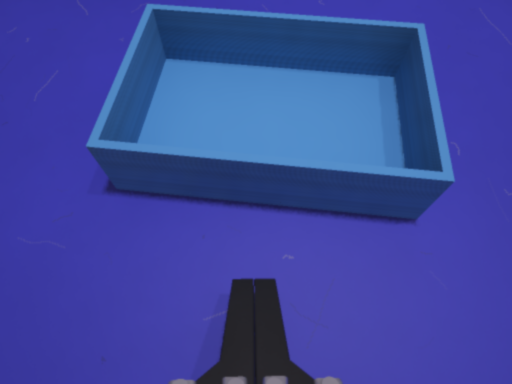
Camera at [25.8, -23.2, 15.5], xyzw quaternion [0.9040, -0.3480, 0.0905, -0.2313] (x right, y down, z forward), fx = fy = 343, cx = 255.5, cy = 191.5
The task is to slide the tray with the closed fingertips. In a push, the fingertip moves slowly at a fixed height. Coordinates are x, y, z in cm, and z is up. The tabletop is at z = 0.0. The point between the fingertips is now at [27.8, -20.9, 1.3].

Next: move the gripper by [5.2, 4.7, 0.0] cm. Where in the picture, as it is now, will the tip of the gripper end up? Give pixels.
[268, 152]

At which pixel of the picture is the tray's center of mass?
[273, 112]

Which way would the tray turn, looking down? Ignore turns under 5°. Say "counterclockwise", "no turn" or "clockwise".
no turn
